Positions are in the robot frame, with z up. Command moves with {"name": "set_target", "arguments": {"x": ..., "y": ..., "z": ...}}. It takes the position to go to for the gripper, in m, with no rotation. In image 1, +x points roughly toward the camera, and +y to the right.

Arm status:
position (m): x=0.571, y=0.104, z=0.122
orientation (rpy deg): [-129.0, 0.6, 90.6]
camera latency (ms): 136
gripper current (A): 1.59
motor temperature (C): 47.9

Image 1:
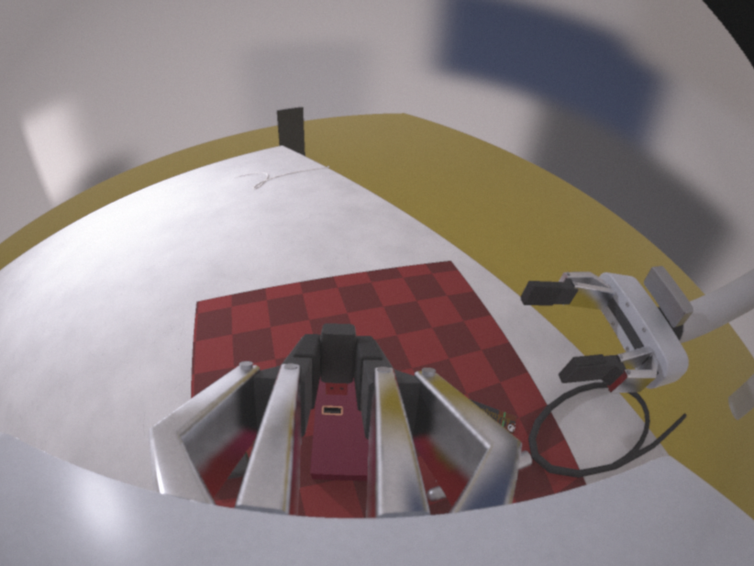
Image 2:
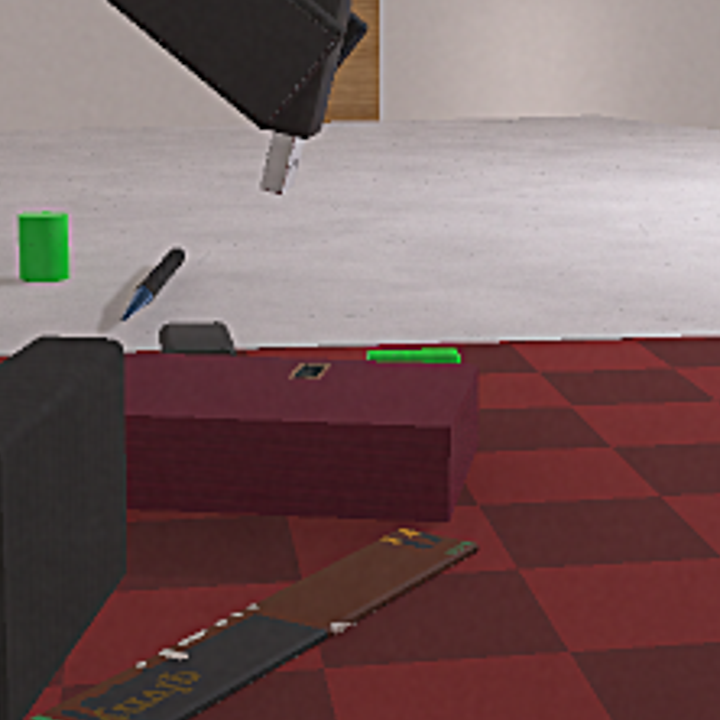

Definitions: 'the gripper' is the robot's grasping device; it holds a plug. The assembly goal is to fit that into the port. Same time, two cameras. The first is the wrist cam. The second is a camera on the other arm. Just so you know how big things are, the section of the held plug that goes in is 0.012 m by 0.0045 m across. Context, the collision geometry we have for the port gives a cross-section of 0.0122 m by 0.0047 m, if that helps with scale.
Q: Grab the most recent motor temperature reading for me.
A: 47.9 C

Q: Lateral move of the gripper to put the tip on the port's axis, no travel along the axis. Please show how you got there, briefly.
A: Now at x=0.571, y=0.104, z=0.122
Move by x=-0.006, y=-0.003, z=0.000
x: 0.571 - 0.006 = 0.565
y: 0.104 - 0.003 = 0.101
z: 0.122 + 0.000 = 0.122
=> {"name": "set_target", "arguments": {"x": 0.565, "y": 0.101, "z": 0.122}}
